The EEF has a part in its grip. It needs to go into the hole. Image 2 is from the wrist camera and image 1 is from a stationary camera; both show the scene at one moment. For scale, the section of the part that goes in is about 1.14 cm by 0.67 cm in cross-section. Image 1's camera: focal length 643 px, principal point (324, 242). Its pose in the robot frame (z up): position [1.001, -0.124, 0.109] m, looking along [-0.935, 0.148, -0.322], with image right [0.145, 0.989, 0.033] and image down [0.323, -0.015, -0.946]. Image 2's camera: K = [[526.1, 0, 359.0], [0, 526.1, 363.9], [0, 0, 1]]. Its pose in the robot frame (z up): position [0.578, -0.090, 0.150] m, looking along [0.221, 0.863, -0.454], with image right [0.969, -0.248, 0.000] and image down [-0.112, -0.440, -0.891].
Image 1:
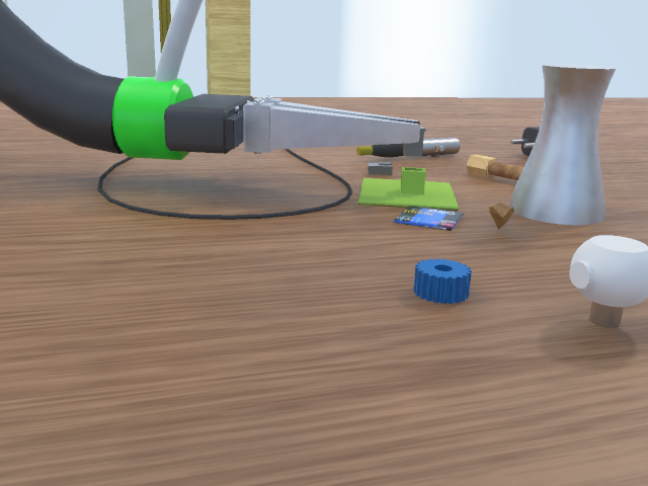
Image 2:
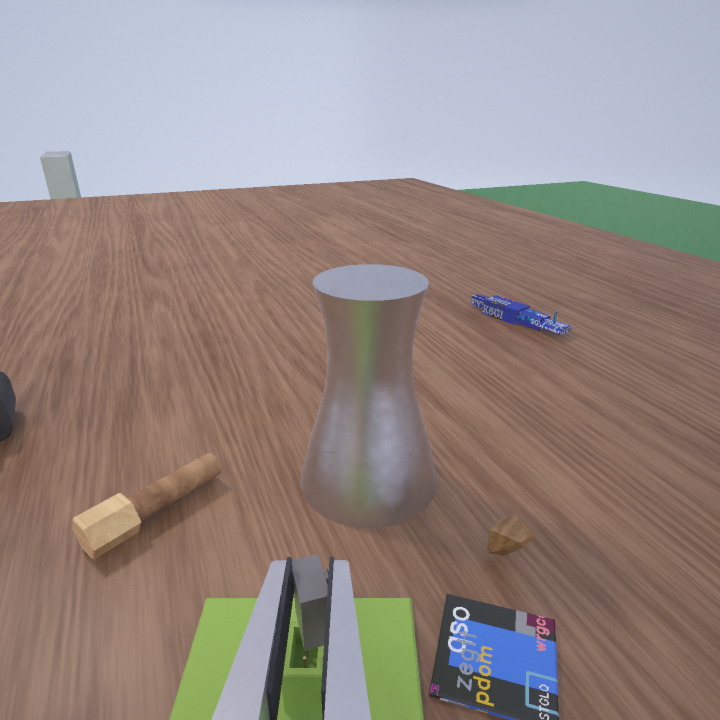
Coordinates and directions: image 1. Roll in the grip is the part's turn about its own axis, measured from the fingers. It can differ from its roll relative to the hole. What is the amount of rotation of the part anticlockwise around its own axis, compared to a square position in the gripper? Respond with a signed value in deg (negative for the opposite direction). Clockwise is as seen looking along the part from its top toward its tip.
17
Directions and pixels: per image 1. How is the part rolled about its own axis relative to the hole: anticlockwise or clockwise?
anticlockwise
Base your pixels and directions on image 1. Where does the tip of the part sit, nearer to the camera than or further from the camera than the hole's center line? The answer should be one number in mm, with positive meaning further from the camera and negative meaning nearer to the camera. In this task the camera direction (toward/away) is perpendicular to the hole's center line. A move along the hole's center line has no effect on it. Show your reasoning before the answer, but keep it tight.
Image 1: tip at (412, 155), hole at (413, 169)
Image 2: tip at (312, 628), hole at (304, 646)
Let g be the gap along the axis, d the offset away from image 1's camera, and s the offset to the right in image 1
s ≈ -1.6 mm
In image 1 it looks 9.0 mm out along the axis: 0.98 g + 0.21 d = 9.0
In image 2 it looks 2.3 mm across the axis (right is positive): -0.98 d + 0.2 s = 2.3
Solving: g = 9.8 mm, d = -2.7 mm
So: -2.7
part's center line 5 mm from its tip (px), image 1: (413, 148)
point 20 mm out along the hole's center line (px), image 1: (416, 139)
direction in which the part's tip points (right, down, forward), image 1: [-0.03, 0.95, 0.32]
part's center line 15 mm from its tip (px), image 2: (310, 587)
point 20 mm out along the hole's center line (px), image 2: (301, 595)
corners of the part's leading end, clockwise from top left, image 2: (295, 613), (320, 606), (330, 644), (304, 651)
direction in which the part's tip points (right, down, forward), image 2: [0.00, 0.89, 0.45]
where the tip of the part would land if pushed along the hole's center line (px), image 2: (314, 652)
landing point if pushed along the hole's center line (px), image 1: (411, 169)
